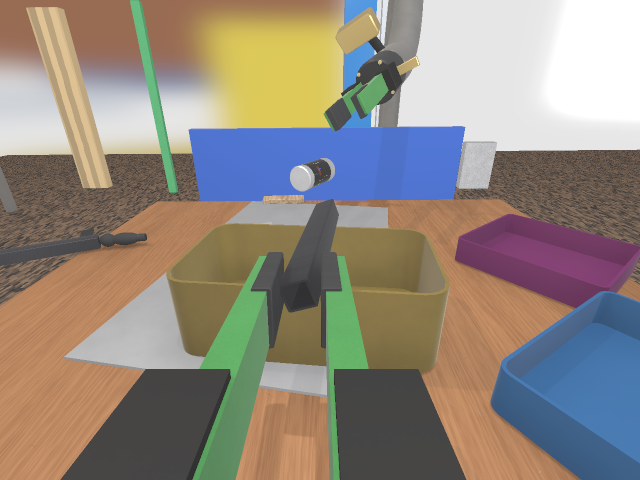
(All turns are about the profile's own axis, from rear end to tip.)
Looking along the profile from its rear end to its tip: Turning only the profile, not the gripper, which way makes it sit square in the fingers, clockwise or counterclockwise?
clockwise
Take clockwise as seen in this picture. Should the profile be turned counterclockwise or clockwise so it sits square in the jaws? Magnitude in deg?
20 degrees clockwise
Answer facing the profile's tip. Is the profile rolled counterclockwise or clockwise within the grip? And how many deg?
20 degrees clockwise
